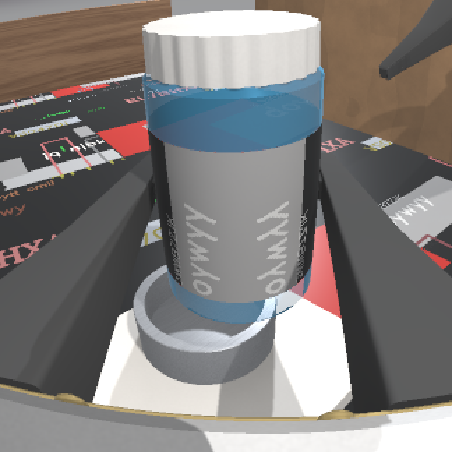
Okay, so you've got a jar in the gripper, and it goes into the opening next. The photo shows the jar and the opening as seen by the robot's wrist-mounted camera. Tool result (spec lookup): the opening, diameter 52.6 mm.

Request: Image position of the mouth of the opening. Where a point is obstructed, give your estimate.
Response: x=204, y=297
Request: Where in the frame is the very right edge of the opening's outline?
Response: x=264, y=293
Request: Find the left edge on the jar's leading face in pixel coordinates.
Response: x=175, y=278
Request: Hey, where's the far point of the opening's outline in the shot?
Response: x=203, y=261
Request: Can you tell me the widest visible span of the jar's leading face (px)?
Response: 129 px
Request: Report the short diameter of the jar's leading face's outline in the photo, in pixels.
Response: 85 px
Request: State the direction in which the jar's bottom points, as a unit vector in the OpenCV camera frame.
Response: [0.04, 0.92, 0.40]
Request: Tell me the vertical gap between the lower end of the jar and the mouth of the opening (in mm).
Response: 28.6 mm
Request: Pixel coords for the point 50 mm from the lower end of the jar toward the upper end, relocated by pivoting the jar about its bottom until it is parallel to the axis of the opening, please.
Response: x=236, y=147
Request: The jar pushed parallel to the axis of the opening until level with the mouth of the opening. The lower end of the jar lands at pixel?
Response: x=241, y=328
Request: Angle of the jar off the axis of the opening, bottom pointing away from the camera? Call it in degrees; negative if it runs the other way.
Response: +2
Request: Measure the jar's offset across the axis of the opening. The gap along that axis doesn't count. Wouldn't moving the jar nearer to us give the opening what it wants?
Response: No
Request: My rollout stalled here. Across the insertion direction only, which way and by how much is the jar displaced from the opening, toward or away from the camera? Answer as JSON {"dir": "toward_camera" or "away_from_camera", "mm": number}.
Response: {"dir": "toward_camera", "mm": 19.8}
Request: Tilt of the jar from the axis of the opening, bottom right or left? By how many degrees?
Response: 0°
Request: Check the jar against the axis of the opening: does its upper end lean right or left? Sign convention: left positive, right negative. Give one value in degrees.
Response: 0
